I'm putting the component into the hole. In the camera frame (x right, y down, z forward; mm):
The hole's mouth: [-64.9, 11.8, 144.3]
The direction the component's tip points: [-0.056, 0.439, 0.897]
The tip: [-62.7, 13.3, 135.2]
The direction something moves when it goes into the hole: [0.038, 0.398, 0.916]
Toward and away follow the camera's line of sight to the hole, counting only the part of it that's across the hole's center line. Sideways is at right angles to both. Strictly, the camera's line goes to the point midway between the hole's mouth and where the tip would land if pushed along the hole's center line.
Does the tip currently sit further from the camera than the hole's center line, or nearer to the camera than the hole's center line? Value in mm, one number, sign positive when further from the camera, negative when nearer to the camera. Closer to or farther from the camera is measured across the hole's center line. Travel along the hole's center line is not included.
-5
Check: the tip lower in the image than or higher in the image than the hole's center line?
Lower
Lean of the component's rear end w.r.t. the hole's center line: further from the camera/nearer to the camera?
Nearer
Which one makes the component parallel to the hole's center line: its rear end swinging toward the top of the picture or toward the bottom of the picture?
Down
